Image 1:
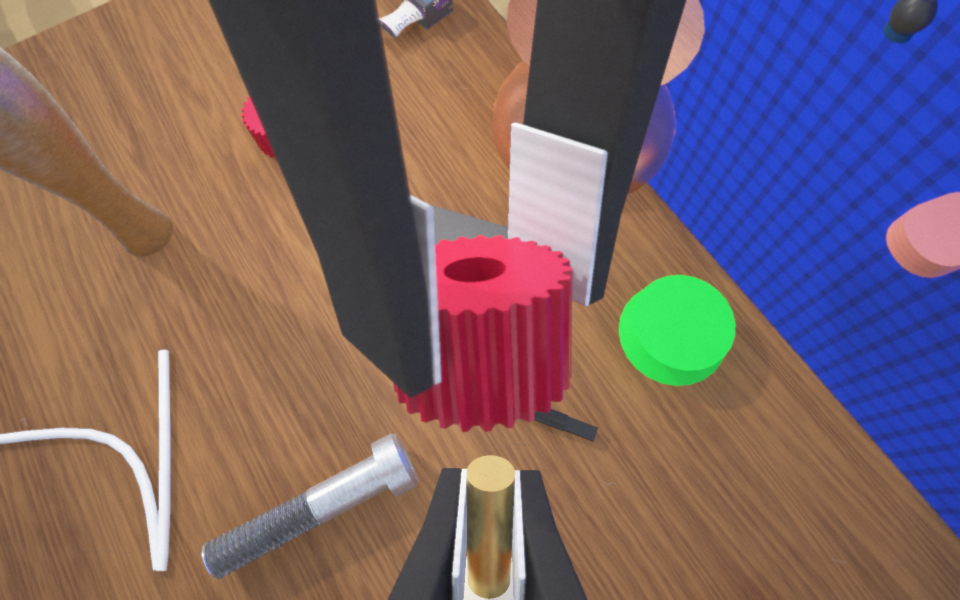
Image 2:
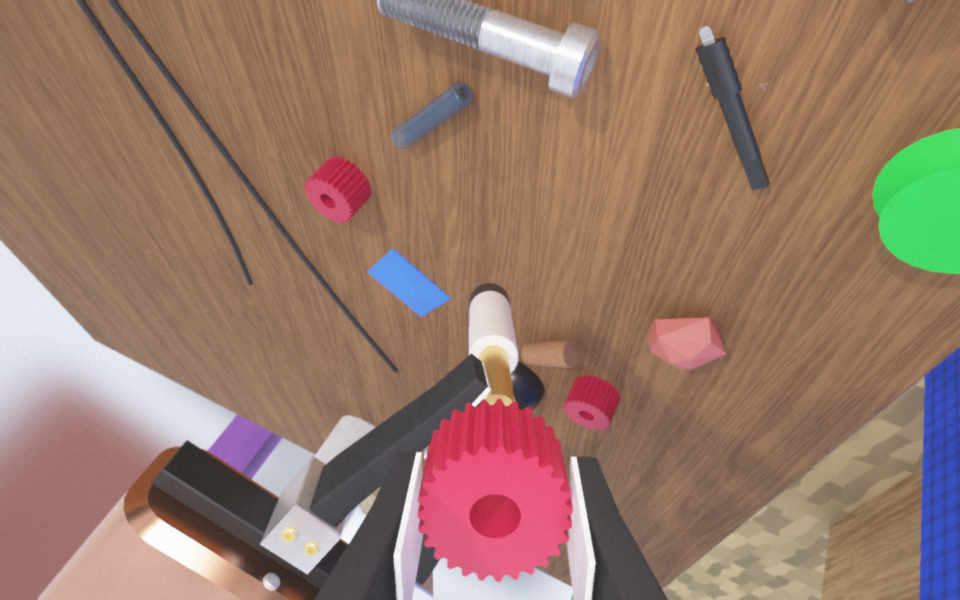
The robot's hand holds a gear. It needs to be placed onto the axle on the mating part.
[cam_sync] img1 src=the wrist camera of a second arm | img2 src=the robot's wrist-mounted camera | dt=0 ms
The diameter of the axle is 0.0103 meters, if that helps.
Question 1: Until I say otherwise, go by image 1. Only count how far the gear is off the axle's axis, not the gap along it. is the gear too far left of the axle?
yes

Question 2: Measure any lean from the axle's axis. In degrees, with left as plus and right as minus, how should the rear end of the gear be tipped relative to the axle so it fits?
-4°

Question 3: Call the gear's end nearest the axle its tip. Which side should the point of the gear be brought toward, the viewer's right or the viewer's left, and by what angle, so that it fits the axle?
The viewer's left, 4°

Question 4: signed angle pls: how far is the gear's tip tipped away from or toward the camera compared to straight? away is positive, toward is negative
-2°

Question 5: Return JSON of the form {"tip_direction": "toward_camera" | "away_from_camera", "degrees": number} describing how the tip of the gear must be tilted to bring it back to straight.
{"tip_direction": "away_from_camera", "degrees": 2}
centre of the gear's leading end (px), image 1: (482, 374)
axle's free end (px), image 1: (490, 472)
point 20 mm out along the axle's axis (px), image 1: (492, 396)
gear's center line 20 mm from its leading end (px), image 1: (475, 278)
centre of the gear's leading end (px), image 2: (494, 460)
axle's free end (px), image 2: (497, 410)
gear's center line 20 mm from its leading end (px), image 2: (495, 511)
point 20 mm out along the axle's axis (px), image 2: (500, 450)
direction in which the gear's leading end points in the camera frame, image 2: [0.02, -0.28, 0.96]
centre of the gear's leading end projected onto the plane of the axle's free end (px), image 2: (491, 407)
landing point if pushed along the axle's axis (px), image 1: (481, 474)

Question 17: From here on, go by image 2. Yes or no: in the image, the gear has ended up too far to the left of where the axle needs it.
Yes

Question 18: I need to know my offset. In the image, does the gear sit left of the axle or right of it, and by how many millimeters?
Left of it, 1.7 mm

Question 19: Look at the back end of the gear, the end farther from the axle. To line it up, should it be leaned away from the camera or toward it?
Away
